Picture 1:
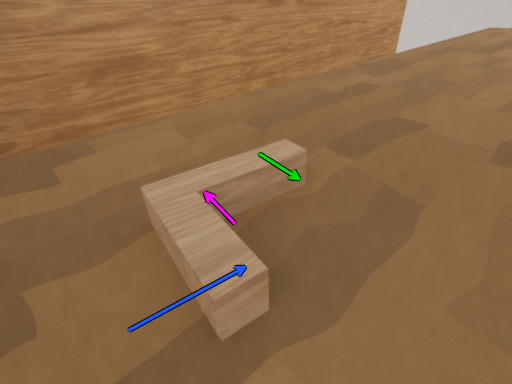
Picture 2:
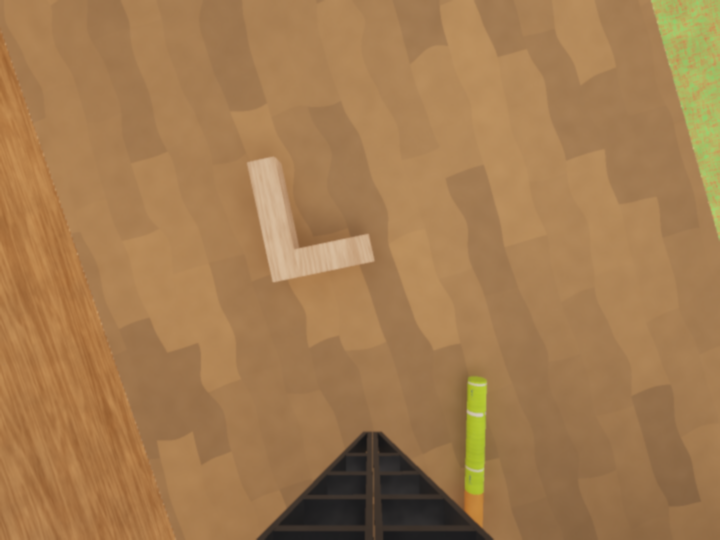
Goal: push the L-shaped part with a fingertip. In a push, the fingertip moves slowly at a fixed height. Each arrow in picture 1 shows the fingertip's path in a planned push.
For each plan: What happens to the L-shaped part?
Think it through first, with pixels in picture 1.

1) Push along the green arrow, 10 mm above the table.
Center of mass: [224, 207]
Path: [259, 154] to [298, 178]
Looking along the push, its line passes 56 mm left of the center of mass.
Pushing on the left turns it clockwise.
Answer: It slides, and turns clockwise by about 25° (seen from above).
